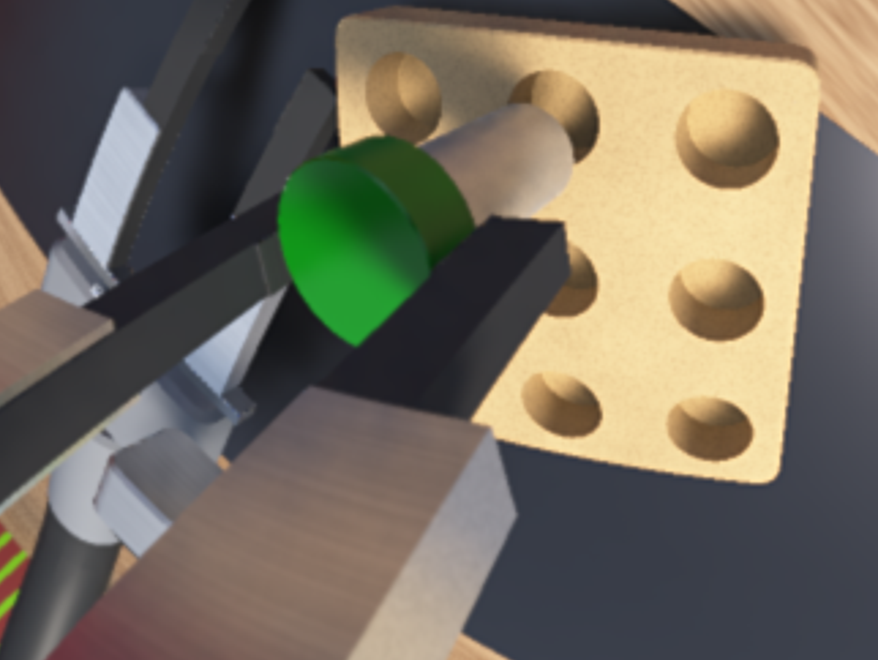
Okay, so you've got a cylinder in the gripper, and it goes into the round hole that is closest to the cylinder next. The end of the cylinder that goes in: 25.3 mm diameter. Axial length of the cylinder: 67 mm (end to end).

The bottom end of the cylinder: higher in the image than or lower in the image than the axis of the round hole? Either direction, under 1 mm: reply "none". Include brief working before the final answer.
Tip at [526, 154], round hole at [551, 120]
Gap along the axis ≈ 11.3 mm
Pushed straight in, it lands at [543, 140]
Its miss has a component of 21.3 px toward the bottom of the picture
Scale that way ≈ 3.8 px/mm
Offset = 21.3 / 3.8 = 5.6 mm
=> lower
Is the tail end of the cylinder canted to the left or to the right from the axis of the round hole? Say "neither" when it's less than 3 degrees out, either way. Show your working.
Tip at [526, 154]
50 mm back along its center line: [405, 226]
If it were straight, that would be at [427, 235]
The difference has a component of 21.9 px to the left
At about 4.52 px/mm, that's 21.9 / 4.52 = 4.8 mm
Its tail end leans asin(4.8 / 50) = 6° that way, so its tip points to the right
=> left
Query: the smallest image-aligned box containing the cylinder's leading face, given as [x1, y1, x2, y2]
[483, 103, 573, 203]
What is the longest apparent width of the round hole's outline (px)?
102 px
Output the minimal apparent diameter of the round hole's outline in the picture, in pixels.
90 px
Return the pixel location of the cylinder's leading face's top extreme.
[522, 103]
